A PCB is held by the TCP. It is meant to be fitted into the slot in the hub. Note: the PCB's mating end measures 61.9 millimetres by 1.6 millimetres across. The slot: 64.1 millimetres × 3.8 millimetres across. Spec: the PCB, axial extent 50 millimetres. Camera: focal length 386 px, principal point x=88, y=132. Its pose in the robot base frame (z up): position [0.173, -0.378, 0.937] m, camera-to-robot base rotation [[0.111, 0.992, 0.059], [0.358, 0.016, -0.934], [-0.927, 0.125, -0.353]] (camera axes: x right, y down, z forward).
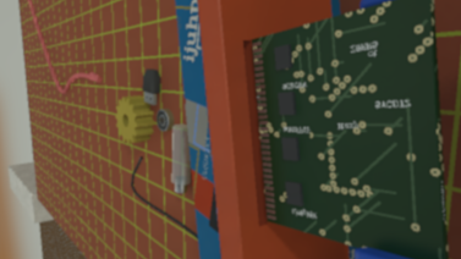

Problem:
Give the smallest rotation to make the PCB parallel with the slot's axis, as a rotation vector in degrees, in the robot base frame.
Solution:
[0, 0, 0]
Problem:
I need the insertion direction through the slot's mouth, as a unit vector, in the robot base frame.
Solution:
[0.00, -1.00, 0.00]
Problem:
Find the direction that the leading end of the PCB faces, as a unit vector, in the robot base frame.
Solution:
[0.00, -1.00, 0.00]
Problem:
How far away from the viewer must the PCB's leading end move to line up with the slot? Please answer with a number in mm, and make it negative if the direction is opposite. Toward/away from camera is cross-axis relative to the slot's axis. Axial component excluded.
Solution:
0
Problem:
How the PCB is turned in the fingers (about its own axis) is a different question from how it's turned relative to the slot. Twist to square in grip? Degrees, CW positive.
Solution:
+7.8°
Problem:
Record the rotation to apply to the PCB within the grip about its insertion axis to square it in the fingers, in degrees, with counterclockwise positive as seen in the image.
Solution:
-7.8°
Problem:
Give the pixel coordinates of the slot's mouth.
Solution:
x=255, y=134
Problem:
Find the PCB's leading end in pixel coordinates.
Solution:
x=260, y=131
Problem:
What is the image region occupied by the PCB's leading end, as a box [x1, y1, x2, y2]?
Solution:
[251, 42, 270, 218]
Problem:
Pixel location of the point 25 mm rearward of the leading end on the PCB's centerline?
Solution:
x=330, y=132
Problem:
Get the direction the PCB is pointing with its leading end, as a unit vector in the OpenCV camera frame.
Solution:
[-0.36, -0.02, 0.93]
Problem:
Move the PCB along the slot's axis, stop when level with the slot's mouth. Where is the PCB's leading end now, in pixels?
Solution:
x=256, y=131
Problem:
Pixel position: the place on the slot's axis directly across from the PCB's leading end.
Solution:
x=259, y=134
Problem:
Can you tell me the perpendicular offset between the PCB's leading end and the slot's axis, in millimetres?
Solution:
1
